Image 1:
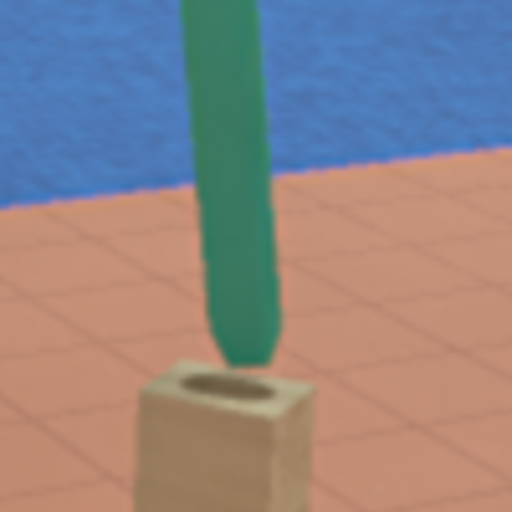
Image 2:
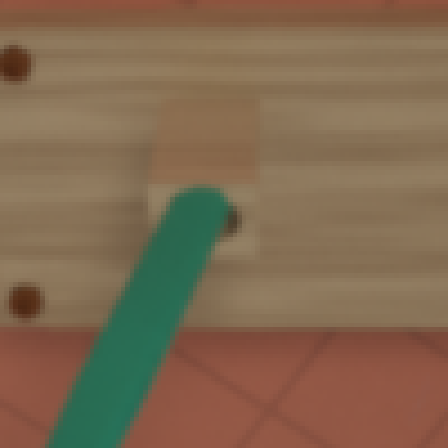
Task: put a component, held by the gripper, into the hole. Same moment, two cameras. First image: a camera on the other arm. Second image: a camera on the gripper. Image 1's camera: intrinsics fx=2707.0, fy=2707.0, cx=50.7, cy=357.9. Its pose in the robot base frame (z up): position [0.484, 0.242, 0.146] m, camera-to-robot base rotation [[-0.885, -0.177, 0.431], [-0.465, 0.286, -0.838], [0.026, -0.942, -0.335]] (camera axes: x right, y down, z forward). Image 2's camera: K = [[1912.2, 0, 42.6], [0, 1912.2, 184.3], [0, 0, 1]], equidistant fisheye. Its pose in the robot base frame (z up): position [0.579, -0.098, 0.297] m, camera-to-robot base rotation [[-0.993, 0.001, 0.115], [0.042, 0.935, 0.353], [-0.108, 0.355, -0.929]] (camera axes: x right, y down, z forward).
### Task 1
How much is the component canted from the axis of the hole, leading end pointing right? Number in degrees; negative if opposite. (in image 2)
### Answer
8.2
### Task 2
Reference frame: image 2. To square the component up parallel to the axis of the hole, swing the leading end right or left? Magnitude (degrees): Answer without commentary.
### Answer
left, 8.2°
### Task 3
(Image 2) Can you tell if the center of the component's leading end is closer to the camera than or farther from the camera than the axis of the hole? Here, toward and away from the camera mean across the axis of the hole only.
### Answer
closer
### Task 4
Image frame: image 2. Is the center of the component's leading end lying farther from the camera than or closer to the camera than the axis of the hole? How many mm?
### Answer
closer, 4.3 mm
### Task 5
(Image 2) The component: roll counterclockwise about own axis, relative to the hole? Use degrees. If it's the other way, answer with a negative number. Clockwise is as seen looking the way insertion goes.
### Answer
0.0
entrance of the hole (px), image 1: x=227, y=387
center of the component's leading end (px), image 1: x=248, y=365
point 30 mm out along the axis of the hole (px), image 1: x=241, y=103
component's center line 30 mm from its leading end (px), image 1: x=225, y=80
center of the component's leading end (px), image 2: x=205, y=195
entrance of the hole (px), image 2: x=203, y=221
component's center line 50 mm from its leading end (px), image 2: x=130, y=349
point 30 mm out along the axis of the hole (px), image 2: x=196, y=310
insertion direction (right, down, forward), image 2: [0.11, -0.35, 0.93]
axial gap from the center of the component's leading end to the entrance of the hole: 1.2 mm
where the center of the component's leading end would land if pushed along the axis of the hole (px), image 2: x=205, y=192
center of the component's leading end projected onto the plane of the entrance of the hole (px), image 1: x=247, y=376
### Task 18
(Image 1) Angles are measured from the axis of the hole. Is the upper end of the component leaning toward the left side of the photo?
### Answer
Yes
